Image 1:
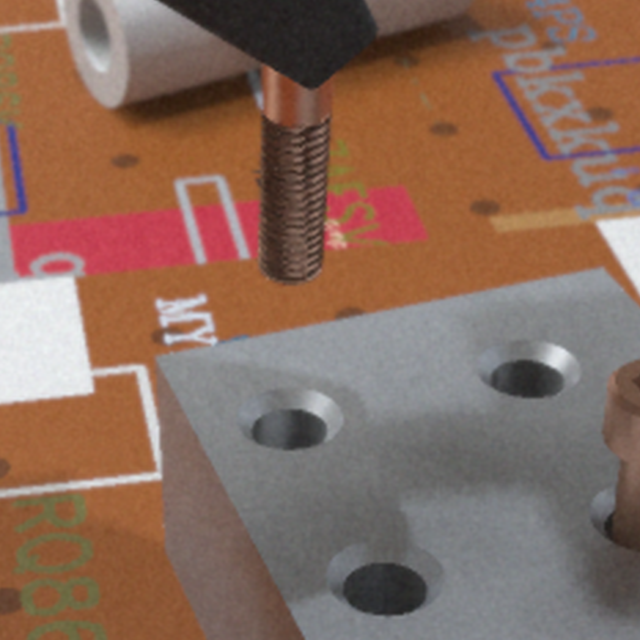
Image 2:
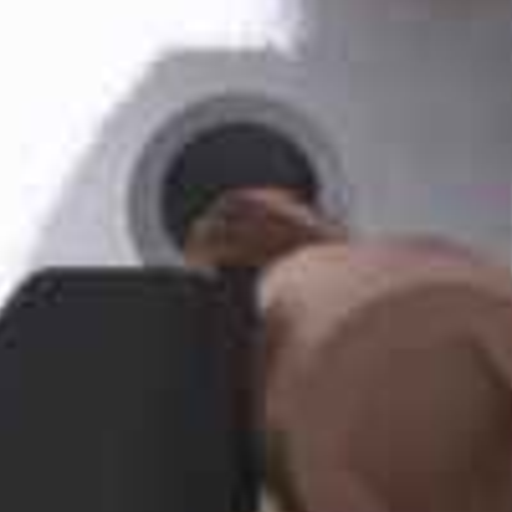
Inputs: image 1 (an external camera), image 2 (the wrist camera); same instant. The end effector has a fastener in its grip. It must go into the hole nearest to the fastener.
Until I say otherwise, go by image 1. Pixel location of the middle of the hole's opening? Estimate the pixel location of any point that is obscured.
(289, 418)
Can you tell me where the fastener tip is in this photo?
(290, 265)
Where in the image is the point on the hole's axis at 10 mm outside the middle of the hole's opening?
(289, 351)
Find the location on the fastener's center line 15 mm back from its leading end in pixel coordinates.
(294, 162)
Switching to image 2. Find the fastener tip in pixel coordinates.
(259, 263)
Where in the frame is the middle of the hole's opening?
(240, 205)
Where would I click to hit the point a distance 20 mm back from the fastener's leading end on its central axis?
(322, 323)
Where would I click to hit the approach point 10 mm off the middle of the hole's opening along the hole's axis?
(238, 228)
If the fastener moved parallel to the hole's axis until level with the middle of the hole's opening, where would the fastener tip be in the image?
(261, 205)
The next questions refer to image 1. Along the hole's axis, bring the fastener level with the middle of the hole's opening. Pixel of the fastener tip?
(290, 424)
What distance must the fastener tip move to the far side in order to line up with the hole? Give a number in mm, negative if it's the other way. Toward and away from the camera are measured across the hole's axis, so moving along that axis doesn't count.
+1.2
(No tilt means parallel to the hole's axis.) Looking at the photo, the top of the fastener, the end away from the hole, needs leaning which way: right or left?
left
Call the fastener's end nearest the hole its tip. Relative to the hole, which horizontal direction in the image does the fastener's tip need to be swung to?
Right
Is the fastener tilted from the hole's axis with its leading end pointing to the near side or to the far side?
far side
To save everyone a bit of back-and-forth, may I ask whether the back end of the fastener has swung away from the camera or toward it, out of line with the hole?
Toward
